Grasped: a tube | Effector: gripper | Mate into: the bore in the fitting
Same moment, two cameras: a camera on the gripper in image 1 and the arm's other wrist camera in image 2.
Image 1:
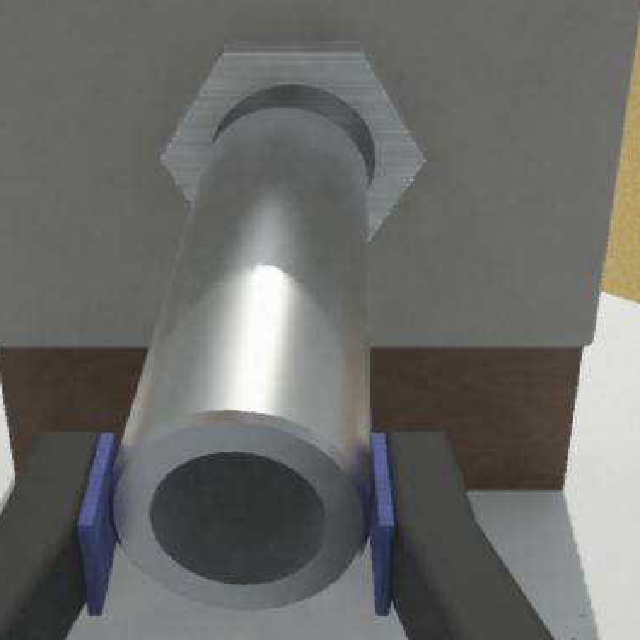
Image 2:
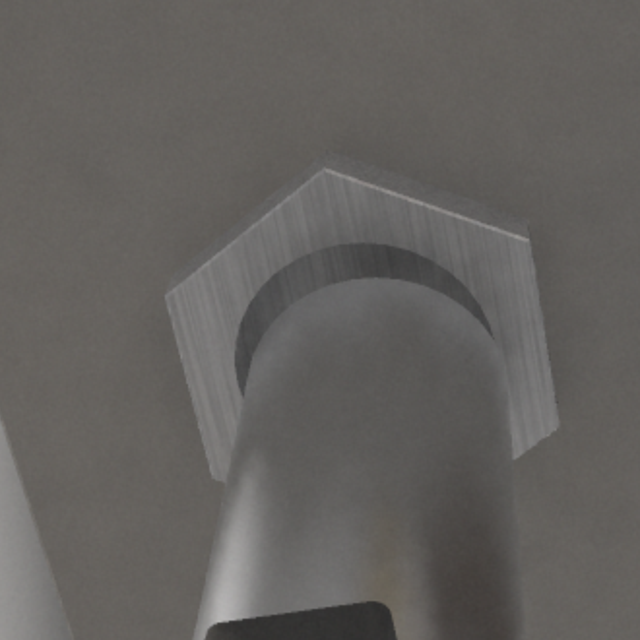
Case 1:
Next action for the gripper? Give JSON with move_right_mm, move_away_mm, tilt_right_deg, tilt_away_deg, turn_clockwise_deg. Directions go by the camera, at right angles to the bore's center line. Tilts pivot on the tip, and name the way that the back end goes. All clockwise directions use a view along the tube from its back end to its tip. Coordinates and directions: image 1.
{"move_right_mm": 1.7, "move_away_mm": -2.0, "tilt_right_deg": 3, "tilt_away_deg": 0, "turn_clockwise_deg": 0}
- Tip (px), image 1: [285, 182]
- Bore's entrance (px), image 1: [293, 161]
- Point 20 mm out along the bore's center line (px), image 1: [292, 201]
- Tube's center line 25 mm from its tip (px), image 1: [277, 237]
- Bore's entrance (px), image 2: [365, 364]
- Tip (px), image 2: [378, 395]
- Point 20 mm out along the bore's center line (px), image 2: [358, 426]
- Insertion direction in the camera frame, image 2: [0.00, -0.43, 0.90]
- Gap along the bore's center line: 7.4 mm
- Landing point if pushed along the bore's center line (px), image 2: [380, 372]
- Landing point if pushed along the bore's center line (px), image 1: [285, 168]
